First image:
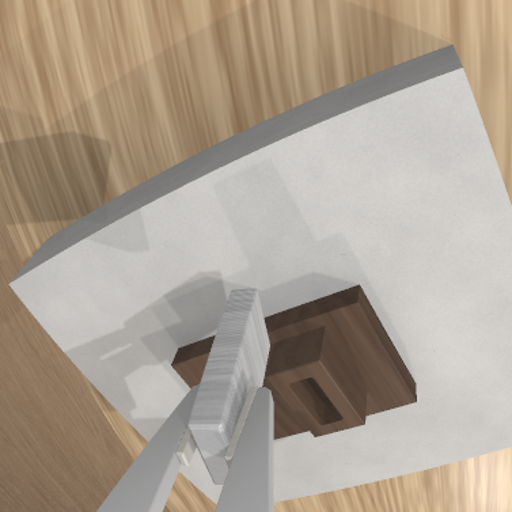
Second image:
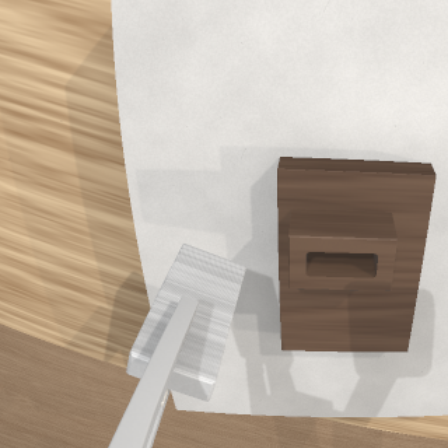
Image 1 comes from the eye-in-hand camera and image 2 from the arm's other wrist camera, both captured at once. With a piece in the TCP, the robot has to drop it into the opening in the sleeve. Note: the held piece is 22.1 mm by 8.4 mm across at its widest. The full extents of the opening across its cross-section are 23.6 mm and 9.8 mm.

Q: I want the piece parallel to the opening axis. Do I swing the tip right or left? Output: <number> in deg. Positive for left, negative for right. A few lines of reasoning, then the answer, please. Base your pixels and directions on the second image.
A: Tip at x=212, y=263
20 mm back along its center line: x=198, y=298
If it were straight, that would be at x=200, y=302
The difference has a component of 1.7 px left
At about 3.31 px/mm, that's 1.7 / 3.31 = 0.5 mm
Its back end leans asin(0.5 / 20) = 1° that way, so its tip points right
=> +1
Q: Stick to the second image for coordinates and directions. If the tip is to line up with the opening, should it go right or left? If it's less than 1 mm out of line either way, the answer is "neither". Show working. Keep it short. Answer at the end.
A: Tip at x=212, y=263, opening at x=341, y=265
Gap along the axis ≈ 2.0 mm
Pushed straight in, it lands at x=213, y=259
Its miss has a component of 128.6 px left
Scale that way ≈ 3.04 px/mm
Offset = 128.6 / 3.04 = 42.3 mm
=> Right
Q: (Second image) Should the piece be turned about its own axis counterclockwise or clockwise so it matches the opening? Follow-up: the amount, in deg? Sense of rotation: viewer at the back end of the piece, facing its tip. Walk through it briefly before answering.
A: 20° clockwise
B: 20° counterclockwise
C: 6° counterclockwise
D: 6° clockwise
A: Across its tip, its midline runs from x=183, y=252 to x=241, y=274
Matched to the opening, that would run from x=182, y=261 to x=242, y=264
So it's rolled about 20° clockwise
=> B
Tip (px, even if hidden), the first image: x=251, y=317
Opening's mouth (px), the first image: x=316, y=402
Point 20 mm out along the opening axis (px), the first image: x=310, y=447
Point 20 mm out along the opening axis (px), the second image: x=343, y=303
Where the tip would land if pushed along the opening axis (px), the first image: x=252, y=313
